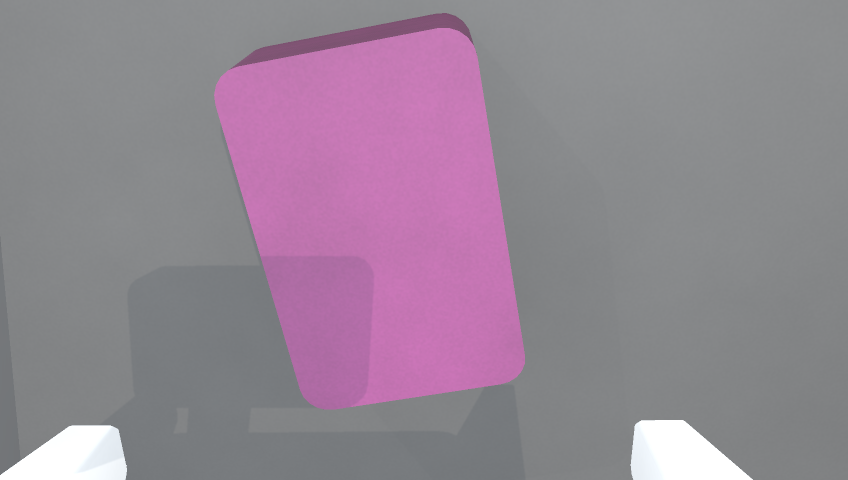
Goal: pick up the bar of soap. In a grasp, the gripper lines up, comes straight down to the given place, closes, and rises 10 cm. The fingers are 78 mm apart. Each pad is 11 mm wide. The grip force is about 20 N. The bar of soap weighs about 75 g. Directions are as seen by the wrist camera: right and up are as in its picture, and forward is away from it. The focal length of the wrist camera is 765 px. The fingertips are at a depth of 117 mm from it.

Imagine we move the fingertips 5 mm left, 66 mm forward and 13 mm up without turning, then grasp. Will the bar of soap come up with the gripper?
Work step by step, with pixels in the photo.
Open fingertips: (209, 322) and (534, 318)
Their height above the table: 8 mm
Way in: clear.
The fingers overlap it by 15 mm from their tips.
Width at the pads: 51 mm
Once gripped, the pads press on it head-on.
Weight: about 75 g
Center of mass: (383, 218), 28 mm horizontally from the middle of where it's gripped
The pads can hold that.
Answer: Yes
